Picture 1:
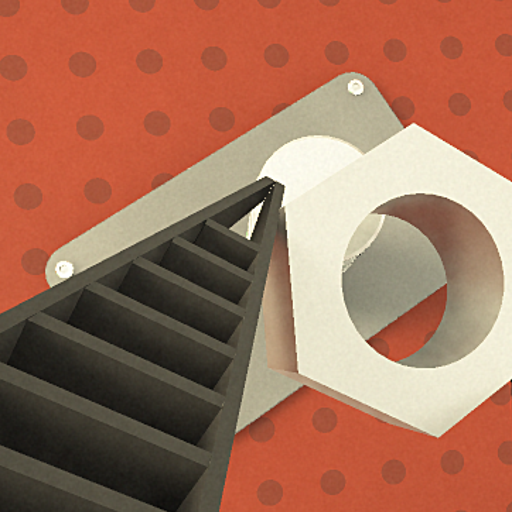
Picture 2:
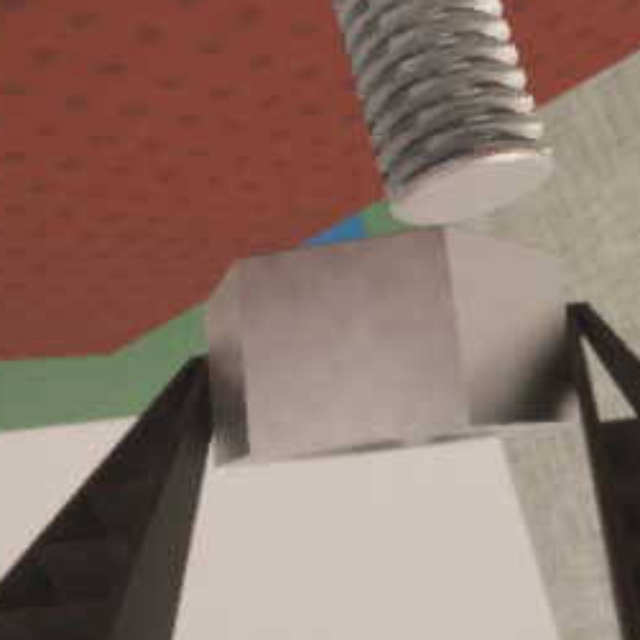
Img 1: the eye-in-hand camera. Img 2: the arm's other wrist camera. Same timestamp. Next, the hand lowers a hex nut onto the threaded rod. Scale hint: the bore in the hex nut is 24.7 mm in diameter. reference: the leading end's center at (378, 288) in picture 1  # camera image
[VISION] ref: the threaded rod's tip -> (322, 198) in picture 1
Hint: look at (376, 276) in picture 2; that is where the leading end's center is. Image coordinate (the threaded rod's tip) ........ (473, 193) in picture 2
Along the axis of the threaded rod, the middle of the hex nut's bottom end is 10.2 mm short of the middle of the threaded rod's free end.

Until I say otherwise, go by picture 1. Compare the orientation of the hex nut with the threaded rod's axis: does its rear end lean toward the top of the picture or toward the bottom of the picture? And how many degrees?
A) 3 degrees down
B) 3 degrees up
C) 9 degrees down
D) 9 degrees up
A

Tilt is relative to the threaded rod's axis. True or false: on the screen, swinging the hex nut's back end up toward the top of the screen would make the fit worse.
False

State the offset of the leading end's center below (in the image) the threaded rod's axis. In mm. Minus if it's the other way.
16.9

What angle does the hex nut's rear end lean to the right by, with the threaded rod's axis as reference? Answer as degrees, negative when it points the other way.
8
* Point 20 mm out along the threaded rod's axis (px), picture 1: (338, 169)
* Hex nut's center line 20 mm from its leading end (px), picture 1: (424, 281)
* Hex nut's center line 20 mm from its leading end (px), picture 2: (393, 441)
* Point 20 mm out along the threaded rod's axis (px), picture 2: (515, 333)
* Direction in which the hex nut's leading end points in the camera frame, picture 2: [-0.12, -0.96, 0.25]
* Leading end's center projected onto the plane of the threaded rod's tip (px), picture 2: (355, 200)
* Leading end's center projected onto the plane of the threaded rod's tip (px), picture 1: (367, 295)
